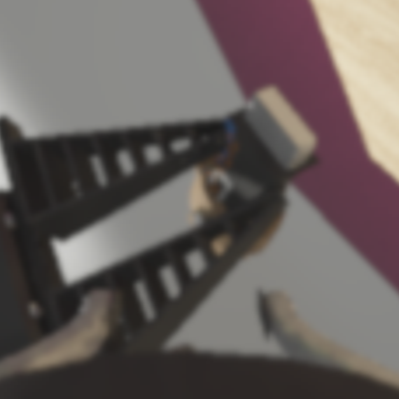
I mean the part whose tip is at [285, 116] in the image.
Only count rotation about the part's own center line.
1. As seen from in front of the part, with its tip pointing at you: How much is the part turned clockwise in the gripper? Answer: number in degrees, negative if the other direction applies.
-13

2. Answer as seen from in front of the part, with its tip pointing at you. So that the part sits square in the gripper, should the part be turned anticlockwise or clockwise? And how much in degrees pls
clockwise, 13 degrees

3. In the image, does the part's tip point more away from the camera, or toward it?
toward

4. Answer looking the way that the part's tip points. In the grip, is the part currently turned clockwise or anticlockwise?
clockwise
